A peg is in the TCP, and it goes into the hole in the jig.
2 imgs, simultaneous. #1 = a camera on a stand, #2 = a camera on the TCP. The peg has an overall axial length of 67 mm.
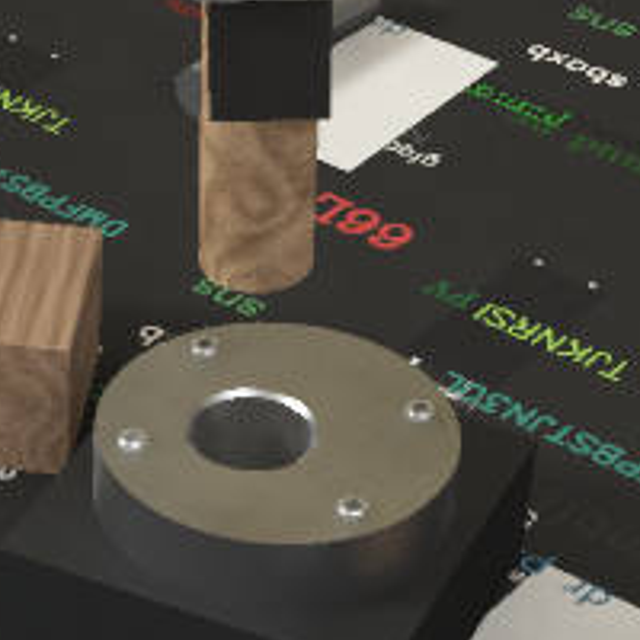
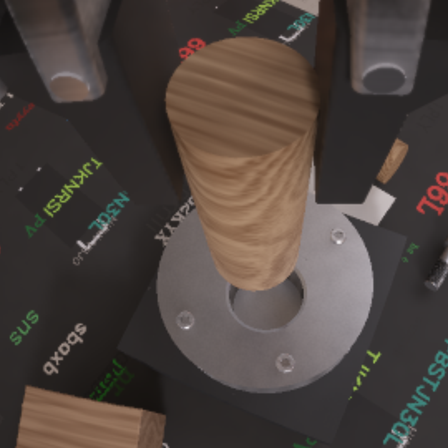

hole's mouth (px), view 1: [251, 429]
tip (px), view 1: [255, 258]
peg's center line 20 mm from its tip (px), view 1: [257, 180]
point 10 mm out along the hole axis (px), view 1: [254, 393]
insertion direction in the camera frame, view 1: [0.04, 0.76, 0.65]
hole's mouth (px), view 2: [266, 292]
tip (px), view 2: [255, 248]
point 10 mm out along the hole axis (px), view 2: [264, 283]
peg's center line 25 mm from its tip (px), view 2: [251, 209]
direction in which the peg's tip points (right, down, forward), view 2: [-0.05, 0.42, 0.91]
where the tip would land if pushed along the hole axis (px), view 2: [262, 296]
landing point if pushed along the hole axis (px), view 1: [244, 425]
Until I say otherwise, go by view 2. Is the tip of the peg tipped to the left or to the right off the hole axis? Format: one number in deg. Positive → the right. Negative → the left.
-1.4
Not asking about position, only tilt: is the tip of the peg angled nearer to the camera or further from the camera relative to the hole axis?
further
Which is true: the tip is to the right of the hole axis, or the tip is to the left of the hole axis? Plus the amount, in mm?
1.4 mm left
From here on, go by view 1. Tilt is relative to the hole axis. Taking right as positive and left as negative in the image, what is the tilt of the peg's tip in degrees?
1.9°
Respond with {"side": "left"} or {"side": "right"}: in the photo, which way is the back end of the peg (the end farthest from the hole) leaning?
{"side": "left"}
